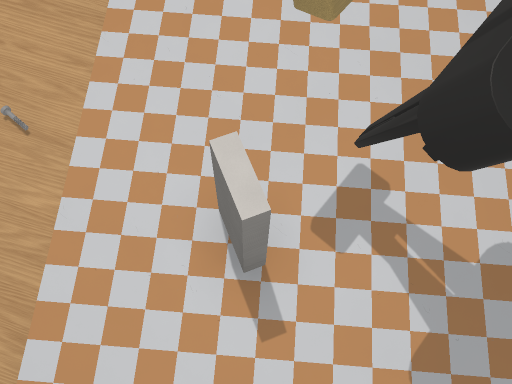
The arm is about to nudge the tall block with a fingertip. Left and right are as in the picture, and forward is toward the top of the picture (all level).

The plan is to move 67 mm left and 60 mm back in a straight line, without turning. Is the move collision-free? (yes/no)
no
